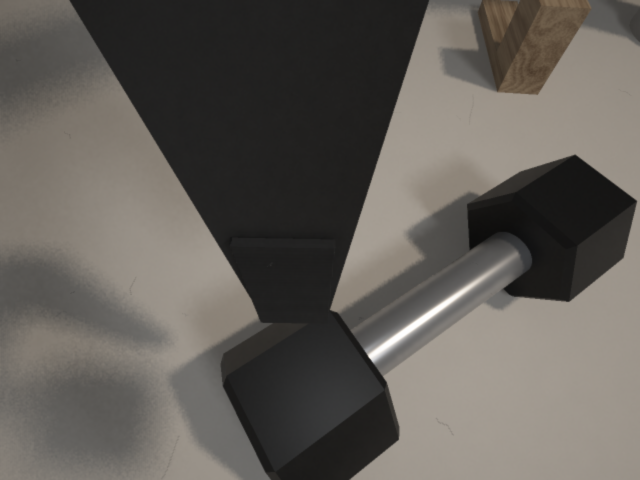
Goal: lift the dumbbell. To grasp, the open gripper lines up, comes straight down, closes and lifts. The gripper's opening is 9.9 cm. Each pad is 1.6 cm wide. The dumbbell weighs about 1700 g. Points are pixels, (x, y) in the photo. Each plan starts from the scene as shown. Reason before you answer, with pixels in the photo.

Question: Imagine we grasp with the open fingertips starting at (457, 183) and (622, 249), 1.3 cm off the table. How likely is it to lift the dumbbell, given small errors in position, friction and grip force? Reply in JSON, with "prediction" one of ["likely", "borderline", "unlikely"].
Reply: Way in: clear.
The fingers overlap it by 4.7 cm from their tips.
They meet a corner or a slope.
That's too steep for friction to hold.
Answer: {"prediction": "unlikely"}

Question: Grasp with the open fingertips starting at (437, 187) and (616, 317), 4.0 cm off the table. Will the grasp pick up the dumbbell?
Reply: Way in: clear.
The fingers overlap it by 2.0 cm from their tips.
They meet a corner or a slope.
That's too steep for friction to hold.
Answer: No.
